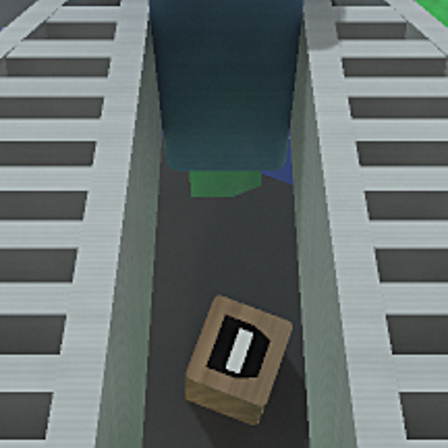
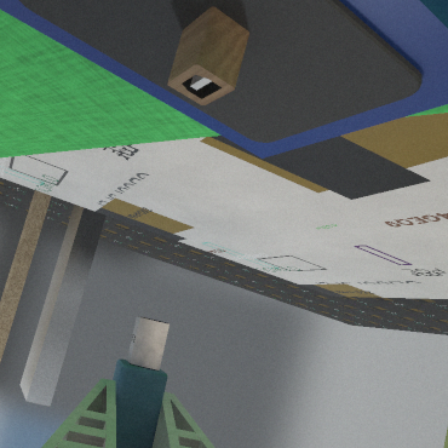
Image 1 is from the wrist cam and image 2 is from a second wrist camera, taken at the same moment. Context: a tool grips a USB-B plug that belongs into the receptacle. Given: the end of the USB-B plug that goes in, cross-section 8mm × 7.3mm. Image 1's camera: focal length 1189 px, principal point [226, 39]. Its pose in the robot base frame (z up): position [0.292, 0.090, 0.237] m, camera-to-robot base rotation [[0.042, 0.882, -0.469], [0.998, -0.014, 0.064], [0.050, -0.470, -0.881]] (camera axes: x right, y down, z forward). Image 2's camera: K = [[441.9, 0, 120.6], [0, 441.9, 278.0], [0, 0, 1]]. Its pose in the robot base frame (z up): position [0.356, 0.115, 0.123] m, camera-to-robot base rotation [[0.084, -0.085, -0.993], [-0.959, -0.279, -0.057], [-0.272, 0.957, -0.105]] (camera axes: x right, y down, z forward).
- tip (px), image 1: [226, 162]
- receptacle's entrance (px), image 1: [239, 349]
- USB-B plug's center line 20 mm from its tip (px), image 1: [226, 75]
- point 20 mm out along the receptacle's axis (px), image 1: [248, 313]
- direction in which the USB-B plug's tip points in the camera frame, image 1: [0.00, 0.49, 0.87]
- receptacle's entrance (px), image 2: [200, 86]
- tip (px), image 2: [152, 319]
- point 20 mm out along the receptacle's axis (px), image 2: [179, 159]
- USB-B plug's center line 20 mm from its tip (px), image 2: [134, 397]
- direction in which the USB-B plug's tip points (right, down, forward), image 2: [0.23, -0.97, 0.08]
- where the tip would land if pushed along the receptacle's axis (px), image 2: [211, 102]
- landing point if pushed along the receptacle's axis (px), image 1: [206, 313]
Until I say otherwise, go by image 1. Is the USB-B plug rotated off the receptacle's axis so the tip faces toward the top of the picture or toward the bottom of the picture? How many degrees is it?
1° down
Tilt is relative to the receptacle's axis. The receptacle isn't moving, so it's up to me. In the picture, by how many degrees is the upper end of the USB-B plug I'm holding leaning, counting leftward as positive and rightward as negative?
3°
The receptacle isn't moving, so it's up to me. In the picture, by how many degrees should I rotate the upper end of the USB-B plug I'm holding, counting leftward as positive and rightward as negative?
-3°
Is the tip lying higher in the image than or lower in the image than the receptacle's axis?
higher
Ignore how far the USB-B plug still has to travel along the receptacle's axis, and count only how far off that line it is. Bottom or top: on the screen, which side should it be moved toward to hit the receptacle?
bottom
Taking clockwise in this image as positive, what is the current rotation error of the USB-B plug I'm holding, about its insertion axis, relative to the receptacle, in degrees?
-20°
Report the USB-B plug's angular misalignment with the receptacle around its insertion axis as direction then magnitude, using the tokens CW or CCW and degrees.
CCW 20
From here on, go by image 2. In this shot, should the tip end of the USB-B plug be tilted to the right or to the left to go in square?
It should be tilted to the right.
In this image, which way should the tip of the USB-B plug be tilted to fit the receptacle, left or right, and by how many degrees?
Right, 3 degrees
